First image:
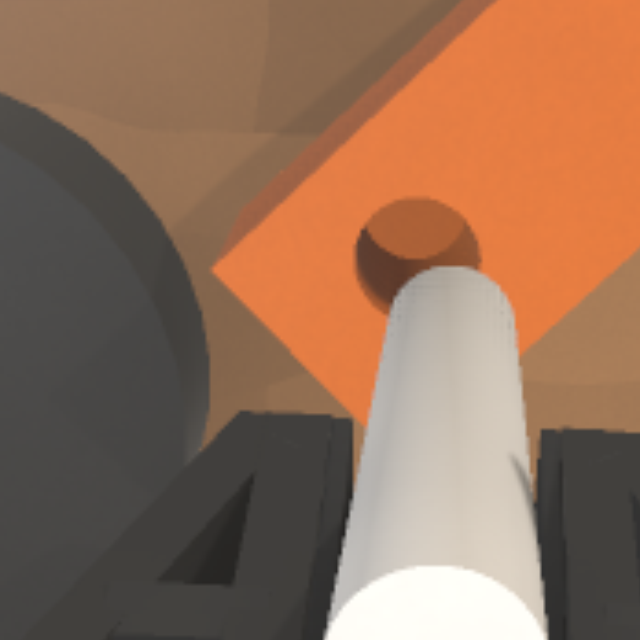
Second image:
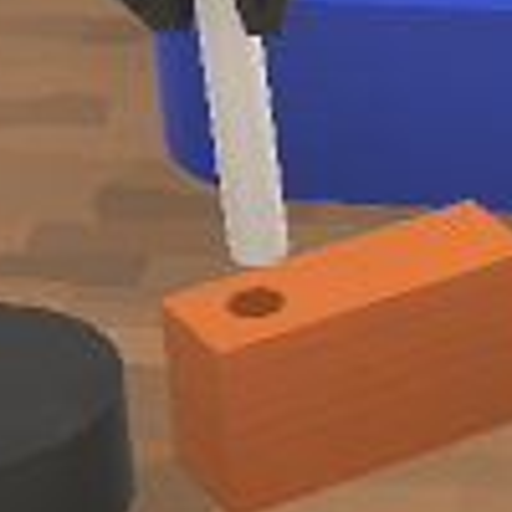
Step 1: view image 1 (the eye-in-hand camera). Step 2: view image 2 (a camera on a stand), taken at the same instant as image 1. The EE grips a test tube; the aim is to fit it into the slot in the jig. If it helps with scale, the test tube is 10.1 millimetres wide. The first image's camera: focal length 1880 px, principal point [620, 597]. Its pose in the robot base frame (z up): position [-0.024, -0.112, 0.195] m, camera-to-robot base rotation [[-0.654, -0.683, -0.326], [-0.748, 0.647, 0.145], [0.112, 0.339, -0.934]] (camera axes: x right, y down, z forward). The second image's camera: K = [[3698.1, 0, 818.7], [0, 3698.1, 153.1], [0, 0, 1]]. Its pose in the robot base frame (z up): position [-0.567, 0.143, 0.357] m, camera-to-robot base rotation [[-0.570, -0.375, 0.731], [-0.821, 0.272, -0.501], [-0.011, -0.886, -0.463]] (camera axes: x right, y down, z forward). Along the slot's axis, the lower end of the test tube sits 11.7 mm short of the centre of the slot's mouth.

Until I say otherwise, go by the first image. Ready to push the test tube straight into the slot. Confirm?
No. Tilt the test tube's rear end 2° right, pivoting on its tip. Move the test tube 2.5 mm left and 3.2 mm up in the image. Then guide it straight in.
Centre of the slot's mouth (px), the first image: [417, 261]
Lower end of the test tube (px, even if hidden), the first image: [452, 326]
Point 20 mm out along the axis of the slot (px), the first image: [420, 308]
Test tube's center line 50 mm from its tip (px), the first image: [443, 519]
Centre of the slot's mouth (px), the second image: [255, 302]
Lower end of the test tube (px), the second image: [259, 253]
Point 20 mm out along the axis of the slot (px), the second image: [246, 202]
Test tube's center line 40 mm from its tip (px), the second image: [231, 46]
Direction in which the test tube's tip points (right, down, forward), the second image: [0.05, 0.89, 0.46]
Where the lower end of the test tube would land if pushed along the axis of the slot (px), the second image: [265, 312]
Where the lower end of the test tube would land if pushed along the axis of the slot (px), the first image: [448, 298]
